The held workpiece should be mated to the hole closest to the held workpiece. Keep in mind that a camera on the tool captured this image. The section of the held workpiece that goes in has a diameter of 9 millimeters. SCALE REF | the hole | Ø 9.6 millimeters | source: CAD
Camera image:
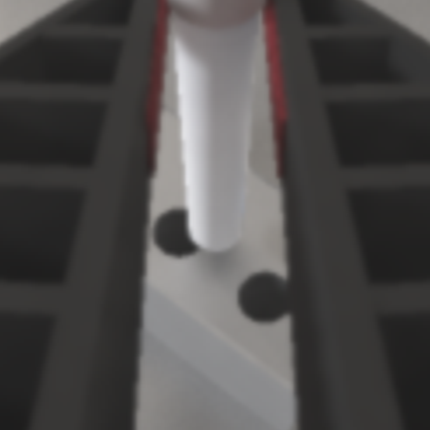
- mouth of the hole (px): (179, 232)
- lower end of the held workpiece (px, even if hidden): (216, 228)
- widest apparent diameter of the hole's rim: 55 px
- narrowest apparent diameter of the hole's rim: 50 px
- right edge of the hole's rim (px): (206, 231)
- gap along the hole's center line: 7 mm
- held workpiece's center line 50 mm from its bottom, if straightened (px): (215, 92)
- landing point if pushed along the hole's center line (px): (216, 241)
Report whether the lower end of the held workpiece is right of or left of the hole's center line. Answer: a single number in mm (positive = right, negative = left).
6
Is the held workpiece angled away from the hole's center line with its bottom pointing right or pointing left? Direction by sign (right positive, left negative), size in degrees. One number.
0.0
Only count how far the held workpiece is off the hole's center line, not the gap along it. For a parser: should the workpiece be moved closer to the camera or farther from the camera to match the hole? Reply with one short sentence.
It should be moved farther from the camera.
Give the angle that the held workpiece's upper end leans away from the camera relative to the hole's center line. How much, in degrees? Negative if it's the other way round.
-1.1
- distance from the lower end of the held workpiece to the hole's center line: 7 mm
